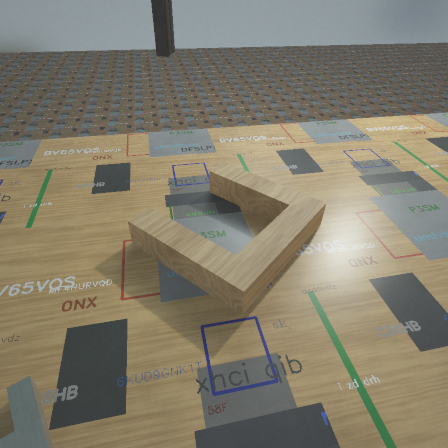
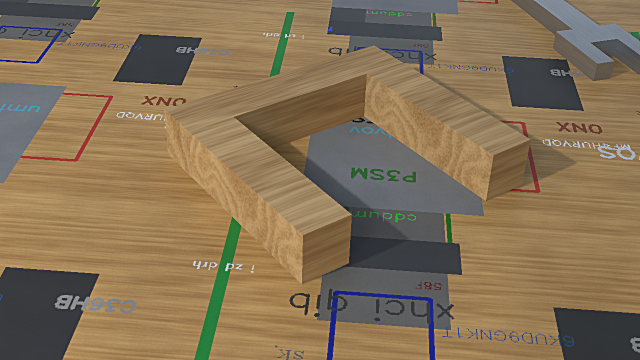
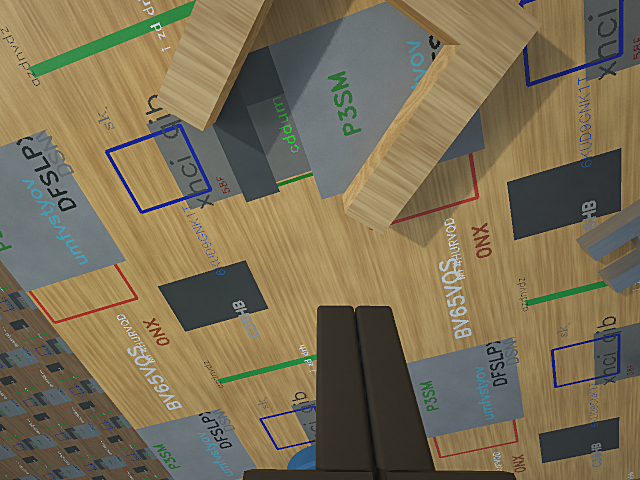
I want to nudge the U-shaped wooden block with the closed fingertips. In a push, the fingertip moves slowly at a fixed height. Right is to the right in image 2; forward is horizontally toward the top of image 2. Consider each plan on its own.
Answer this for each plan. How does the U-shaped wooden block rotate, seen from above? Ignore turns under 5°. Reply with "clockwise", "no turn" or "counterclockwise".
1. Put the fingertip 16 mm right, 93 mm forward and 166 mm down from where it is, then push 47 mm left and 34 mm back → no turn
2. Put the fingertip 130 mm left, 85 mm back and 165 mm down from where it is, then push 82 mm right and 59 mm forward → counterclockwise
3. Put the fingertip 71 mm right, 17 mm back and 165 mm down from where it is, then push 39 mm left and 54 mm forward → counterclockwise
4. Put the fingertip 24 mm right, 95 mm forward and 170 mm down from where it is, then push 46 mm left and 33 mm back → no turn
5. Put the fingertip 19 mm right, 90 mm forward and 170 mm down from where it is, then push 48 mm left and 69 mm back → clockwise
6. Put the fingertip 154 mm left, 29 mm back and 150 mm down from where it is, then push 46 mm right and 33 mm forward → no turn
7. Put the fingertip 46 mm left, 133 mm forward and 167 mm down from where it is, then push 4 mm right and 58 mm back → clockwise
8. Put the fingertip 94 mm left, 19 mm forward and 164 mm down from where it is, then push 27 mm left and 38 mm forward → clockwise
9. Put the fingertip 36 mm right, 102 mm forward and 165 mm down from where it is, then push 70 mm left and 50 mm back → no turn
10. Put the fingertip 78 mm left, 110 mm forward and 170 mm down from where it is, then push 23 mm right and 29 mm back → clockwise
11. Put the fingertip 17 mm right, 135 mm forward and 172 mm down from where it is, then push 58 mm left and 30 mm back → counterclockwise
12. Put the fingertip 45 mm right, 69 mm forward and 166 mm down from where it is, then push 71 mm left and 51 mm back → clockwise
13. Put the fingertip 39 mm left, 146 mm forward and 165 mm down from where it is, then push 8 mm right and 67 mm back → clockwise
